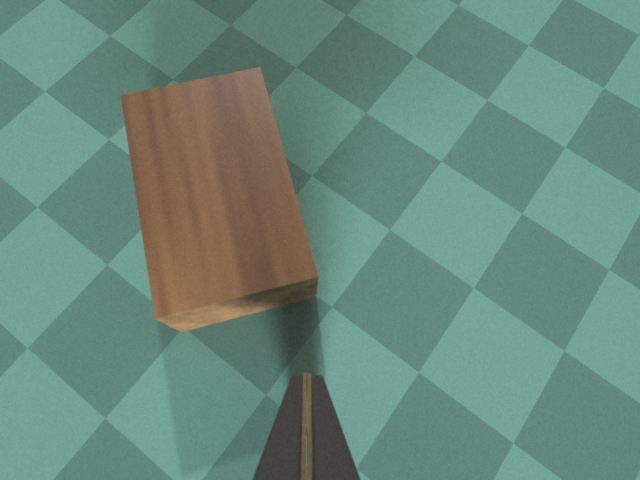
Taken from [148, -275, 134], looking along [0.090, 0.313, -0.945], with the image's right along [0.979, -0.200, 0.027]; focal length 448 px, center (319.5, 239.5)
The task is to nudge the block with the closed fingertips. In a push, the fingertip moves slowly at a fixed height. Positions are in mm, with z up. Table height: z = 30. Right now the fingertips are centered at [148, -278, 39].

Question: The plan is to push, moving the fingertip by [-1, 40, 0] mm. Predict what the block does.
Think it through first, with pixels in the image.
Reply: The push goes from [306, 407] to [267, 226].
In the image, it goes mostly up.
The center of mass is at [221, 198].
The push's line passes right of the center of mass.
Pushing up, right of the center of mass, turns it counterclockwise.
Answer: It slides, and turns counterclockwise by about 15° (seen from above).
